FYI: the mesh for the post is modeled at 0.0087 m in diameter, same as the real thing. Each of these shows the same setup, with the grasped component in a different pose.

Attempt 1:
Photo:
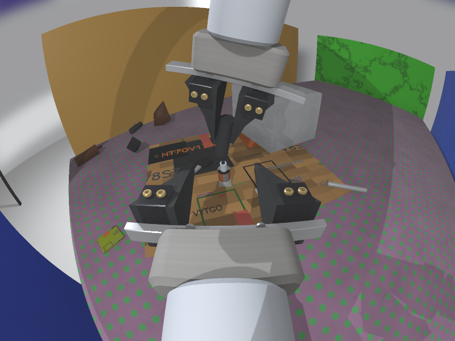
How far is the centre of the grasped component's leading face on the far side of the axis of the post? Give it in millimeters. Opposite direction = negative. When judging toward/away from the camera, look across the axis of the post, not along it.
-2.3
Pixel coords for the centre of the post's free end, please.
[222, 158]
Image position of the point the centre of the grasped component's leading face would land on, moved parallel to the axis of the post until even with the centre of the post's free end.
[222, 160]

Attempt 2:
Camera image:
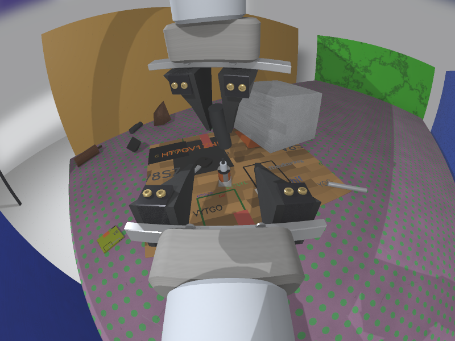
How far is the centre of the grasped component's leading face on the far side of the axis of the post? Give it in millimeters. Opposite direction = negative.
-2.9
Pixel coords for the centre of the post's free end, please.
[222, 158]
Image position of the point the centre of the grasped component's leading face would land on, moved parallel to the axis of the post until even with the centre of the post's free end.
[226, 160]

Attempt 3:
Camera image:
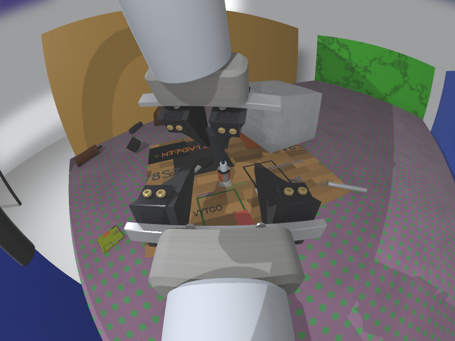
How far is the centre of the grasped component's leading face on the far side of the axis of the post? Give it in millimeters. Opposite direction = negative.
+1.9
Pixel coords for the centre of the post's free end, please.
[222, 158]
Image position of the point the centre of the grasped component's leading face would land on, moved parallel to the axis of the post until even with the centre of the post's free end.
[219, 157]

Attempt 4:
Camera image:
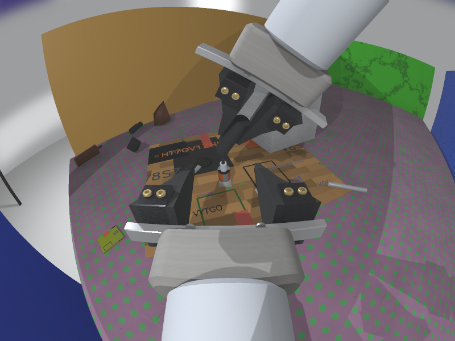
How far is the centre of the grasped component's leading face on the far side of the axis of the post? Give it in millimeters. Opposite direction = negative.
-5.8
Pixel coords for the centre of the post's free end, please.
[222, 158]
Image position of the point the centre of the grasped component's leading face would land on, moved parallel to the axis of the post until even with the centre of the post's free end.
[223, 162]

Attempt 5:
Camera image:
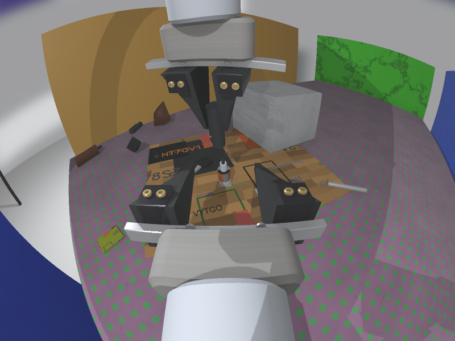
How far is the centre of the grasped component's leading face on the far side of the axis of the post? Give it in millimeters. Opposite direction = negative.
-1.0
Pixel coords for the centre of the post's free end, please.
[222, 158]
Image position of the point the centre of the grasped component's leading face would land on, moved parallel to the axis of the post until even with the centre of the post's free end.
[220, 159]

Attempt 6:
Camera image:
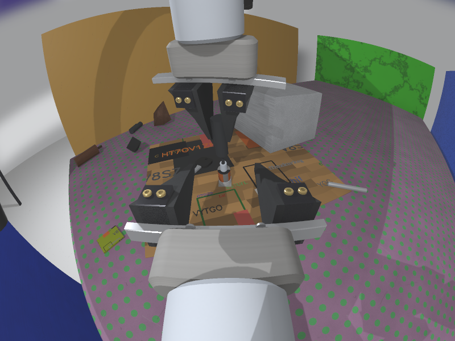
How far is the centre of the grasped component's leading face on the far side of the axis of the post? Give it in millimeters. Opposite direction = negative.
0.0
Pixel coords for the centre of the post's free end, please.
[222, 158]
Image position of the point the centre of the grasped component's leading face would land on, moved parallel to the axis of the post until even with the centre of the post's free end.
[222, 158]

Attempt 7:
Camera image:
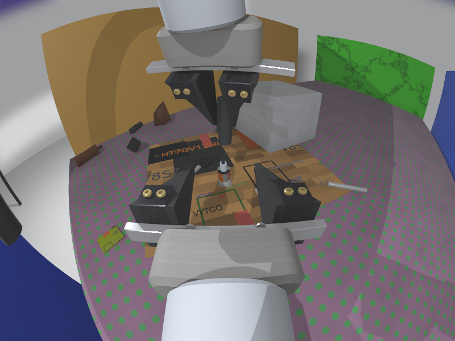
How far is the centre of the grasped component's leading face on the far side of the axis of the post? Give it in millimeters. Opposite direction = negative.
-2.0
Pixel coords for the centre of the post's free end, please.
[222, 158]
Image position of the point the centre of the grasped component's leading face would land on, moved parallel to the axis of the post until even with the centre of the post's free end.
[226, 159]
